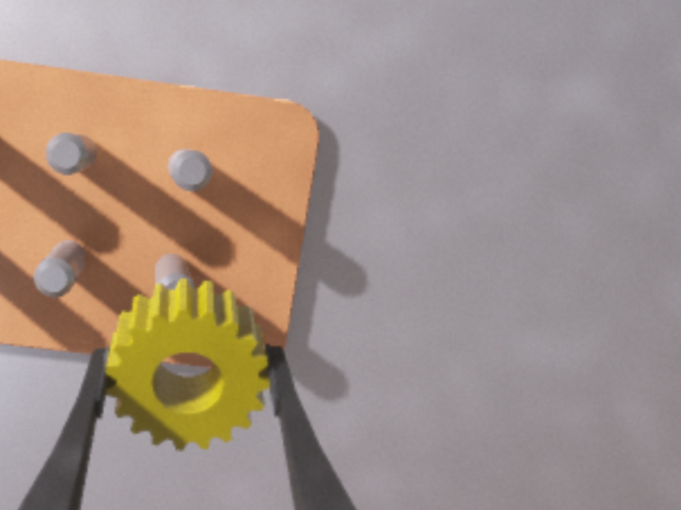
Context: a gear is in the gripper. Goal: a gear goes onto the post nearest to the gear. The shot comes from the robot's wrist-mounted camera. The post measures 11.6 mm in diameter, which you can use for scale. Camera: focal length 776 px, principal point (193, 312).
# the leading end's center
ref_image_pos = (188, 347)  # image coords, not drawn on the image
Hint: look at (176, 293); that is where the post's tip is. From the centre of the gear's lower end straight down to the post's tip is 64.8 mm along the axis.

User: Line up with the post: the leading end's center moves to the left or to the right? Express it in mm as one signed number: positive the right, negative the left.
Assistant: -0.3
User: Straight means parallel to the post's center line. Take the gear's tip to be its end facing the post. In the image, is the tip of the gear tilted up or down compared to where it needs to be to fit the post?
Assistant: up
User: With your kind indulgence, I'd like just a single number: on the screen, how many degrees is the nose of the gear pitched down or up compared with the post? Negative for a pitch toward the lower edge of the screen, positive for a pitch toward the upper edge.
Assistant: +14°
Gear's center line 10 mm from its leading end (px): (187, 372)
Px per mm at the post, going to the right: 3.5
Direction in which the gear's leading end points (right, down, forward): [0.00, -0.44, 0.90]
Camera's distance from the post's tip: 22.5 cm
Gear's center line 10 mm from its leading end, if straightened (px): (190, 361)
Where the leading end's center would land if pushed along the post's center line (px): (177, 290)
